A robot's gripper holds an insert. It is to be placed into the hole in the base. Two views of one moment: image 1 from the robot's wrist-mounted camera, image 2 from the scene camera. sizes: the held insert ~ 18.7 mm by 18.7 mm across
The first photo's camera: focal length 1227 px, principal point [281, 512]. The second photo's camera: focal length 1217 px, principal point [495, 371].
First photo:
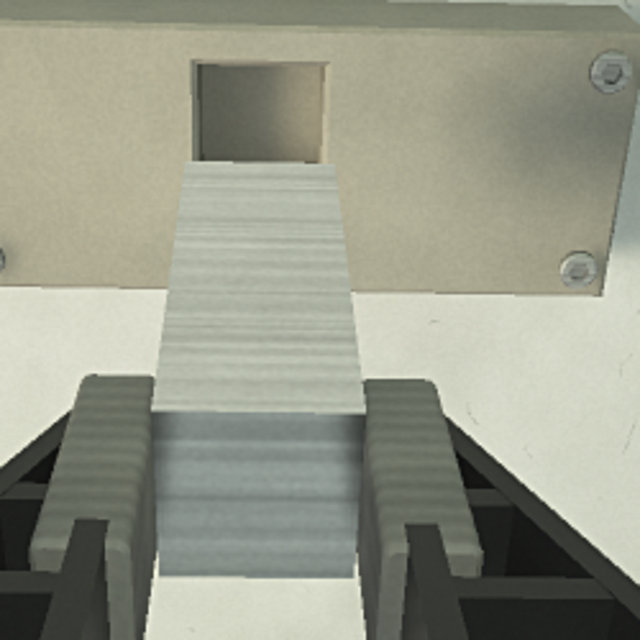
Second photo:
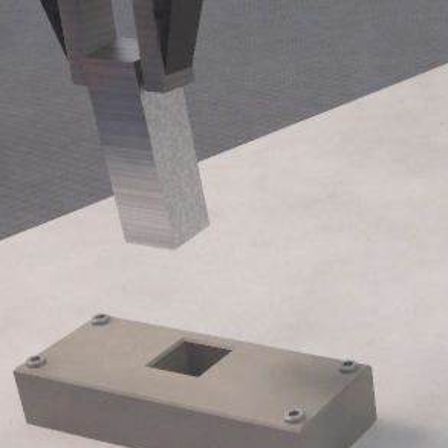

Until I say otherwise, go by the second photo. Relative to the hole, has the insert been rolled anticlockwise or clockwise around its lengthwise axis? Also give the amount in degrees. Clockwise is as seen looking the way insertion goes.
0°
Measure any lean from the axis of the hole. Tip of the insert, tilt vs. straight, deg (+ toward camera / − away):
-2°
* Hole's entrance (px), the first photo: [260, 131]
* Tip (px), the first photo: [259, 232]
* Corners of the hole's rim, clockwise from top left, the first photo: [196, 65], [325, 68], [320, 193], [198, 191]
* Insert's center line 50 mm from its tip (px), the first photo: [258, 445]
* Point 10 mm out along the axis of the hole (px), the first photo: [260, 150]
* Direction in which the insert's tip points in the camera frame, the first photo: [-0.01, -0.60, 0.80]
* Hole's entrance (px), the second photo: [190, 356]
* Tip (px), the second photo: [168, 233]
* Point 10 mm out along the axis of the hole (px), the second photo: [185, 329]
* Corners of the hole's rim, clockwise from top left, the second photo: [147, 365], [184, 338], [232, 347], [197, 375]
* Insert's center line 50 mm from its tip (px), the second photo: [134, 79]
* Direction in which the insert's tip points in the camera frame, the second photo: [0.06, 0.84, 0.53]
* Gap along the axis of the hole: 44 mm
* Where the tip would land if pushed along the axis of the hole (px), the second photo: [190, 356]
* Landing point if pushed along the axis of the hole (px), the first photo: [260, 132]
